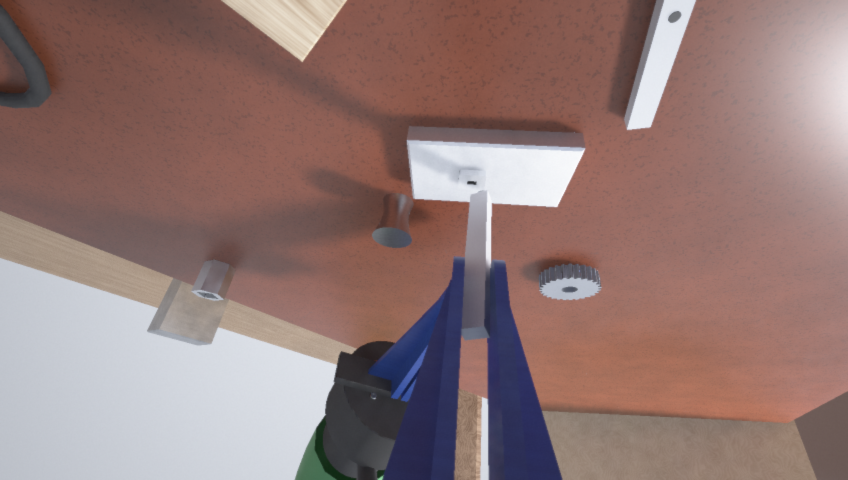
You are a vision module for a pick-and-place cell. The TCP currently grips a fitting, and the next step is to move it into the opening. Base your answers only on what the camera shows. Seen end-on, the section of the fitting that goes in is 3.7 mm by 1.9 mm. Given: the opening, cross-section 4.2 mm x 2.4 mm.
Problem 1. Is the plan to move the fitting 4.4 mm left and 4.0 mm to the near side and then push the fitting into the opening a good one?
No. Tilt the fitting's back end 18 degrees to the far side, pivoting on its tip. Turn it 24 degrees clockwise, as seen from its back end. Then make that move, and push it straight in.
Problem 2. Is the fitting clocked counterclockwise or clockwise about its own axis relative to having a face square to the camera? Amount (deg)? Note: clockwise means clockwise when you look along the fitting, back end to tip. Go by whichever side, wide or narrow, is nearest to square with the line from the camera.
Hard to tell from this view: probably between 9 degrees counterclockwise and 55 degrees counterclockwise. A closer look or another angle would help.
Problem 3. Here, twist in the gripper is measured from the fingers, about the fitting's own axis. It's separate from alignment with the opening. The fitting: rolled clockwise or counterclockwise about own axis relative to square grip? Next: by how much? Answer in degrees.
Can't tell exactly from this view: probably between 3 degrees clockwise and 42 degrees counterclockwise. A closer look or another angle would help.
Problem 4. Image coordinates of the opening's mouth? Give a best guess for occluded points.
[471, 182]
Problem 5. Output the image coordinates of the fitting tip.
[481, 191]
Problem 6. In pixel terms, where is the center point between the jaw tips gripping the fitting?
[476, 268]
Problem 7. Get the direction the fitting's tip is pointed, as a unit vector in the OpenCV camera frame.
[0.15, -0.65, 0.74]
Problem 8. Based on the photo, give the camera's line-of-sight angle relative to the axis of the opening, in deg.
50 degrees
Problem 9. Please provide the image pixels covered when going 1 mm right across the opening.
2.2
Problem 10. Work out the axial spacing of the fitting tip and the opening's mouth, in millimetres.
1.8 mm
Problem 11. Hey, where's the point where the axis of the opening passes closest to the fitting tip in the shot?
[471, 185]
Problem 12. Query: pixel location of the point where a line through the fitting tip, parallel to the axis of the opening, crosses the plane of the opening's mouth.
[481, 188]
